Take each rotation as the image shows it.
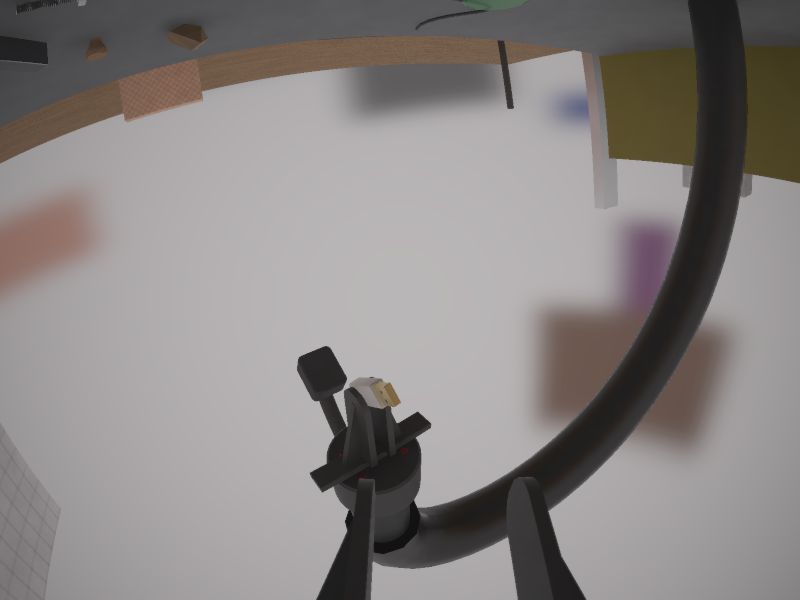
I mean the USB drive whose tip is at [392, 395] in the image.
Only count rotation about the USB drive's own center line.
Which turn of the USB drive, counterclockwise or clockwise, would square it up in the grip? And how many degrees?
6 degrees clockwise
